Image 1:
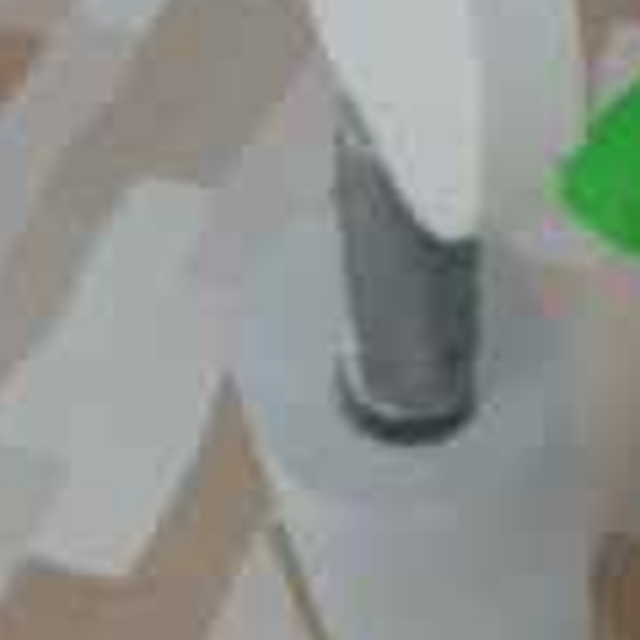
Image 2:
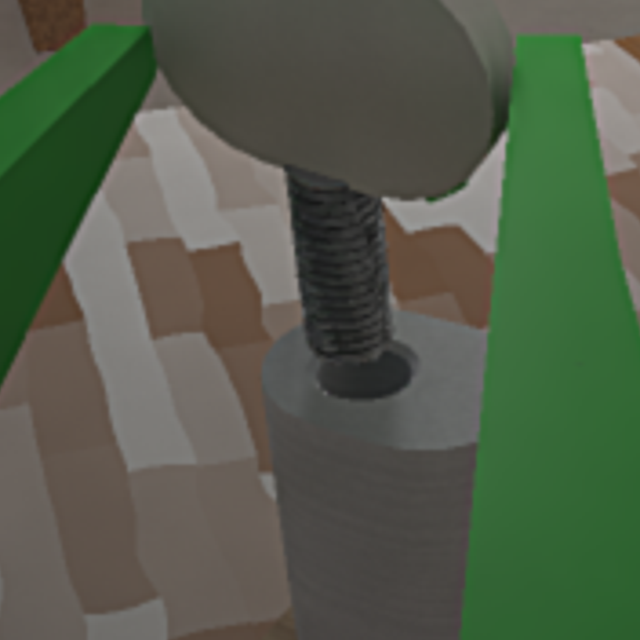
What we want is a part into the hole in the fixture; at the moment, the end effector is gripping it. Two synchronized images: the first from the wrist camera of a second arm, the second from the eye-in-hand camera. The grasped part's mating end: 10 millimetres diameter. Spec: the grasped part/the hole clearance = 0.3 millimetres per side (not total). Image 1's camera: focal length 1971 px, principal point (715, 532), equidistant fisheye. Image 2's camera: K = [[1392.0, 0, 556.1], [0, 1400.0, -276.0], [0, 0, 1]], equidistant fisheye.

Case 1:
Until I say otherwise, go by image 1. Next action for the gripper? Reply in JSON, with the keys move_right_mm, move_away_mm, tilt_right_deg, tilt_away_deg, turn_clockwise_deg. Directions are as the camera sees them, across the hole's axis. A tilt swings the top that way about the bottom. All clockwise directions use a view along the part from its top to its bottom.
{"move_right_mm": -0.1, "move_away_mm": 1.6, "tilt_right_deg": -7, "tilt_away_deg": -5, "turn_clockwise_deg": 0}
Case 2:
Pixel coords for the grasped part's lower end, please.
(412, 371)
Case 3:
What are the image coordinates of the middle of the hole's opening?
(413, 380)
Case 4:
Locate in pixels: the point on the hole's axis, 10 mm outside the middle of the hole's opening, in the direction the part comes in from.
(395, 299)
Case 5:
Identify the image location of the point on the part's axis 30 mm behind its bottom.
(409, 52)
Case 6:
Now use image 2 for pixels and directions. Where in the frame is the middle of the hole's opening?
(363, 366)
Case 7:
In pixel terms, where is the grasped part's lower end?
(350, 337)
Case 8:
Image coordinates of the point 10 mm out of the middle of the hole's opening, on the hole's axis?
(358, 292)
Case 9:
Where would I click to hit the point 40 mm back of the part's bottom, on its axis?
(319, 31)
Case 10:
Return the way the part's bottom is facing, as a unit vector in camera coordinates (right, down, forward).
[0.00, 0.95, 0.32]
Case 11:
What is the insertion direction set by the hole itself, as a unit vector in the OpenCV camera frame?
[0.00, 0.99, 0.17]
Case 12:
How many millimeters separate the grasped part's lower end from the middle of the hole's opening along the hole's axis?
3.4 mm
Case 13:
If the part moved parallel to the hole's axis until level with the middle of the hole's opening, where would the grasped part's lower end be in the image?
(352, 362)
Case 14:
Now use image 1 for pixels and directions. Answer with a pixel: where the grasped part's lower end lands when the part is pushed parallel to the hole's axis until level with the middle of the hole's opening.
(418, 397)
